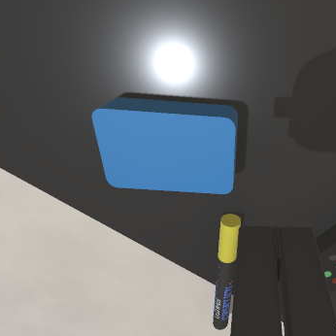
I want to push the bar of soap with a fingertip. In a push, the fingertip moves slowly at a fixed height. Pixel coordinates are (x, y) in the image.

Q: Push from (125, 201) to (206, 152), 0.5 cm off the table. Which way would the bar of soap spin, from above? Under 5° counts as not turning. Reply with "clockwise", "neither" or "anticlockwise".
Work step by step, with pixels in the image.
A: In the image, it goes mostly right.
The center of mass is at (172, 146). Projected to the push's height, it's at (175, 142).
The push's line passes below the center of mass.
Pushing right, below the center of mass, turns it counterclockwise.
Answer: anticlockwise
